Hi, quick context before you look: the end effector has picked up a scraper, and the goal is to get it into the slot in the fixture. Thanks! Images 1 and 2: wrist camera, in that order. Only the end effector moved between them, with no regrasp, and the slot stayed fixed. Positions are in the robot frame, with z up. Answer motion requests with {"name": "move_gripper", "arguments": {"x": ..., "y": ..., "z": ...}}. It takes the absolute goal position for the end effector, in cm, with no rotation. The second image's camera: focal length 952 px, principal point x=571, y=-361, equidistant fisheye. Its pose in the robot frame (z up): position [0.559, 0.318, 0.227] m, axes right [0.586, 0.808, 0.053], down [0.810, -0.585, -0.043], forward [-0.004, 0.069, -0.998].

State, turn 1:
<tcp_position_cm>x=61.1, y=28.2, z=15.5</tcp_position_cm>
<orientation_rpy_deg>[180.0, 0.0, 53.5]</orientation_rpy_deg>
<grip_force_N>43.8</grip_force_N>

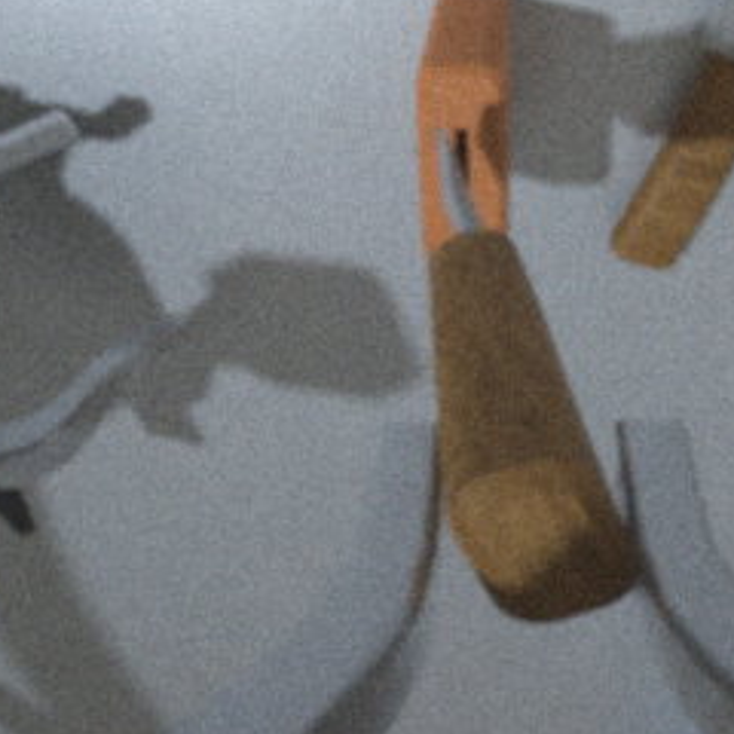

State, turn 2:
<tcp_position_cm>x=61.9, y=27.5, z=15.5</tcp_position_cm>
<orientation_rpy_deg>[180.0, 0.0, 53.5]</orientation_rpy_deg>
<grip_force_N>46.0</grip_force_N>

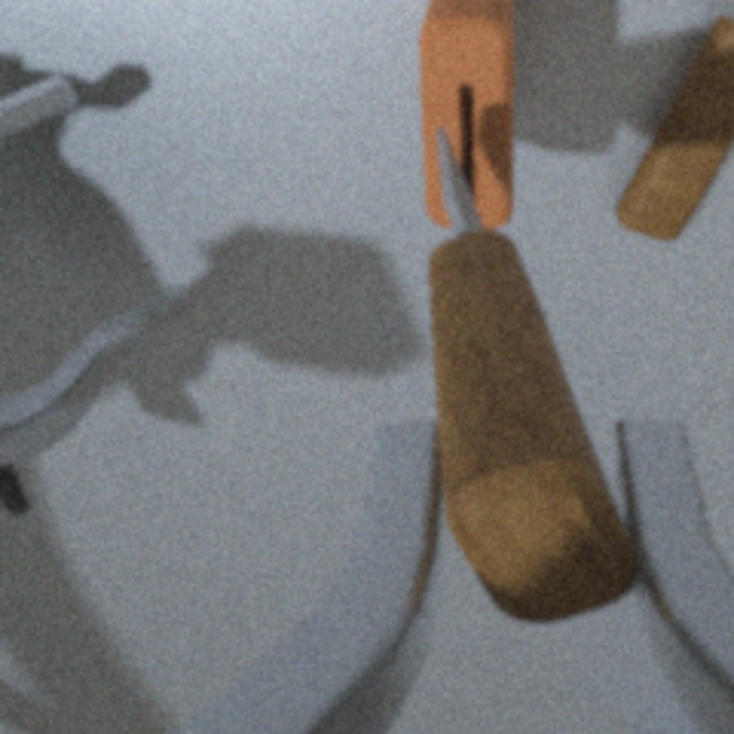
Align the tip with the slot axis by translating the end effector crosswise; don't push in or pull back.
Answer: {"name": "move_gripper", "arguments": {"x": 61.7, "y": 27.7, "z": 15.5}}

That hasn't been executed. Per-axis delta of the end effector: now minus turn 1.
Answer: x=0.8, y=-0.7, z=0.0

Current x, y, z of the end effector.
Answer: x=61.9, y=27.5, z=15.5

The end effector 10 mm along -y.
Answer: {"name": "move_gripper", "arguments": {"x": 61.9, "y": 26.5, "z": 15.5}}
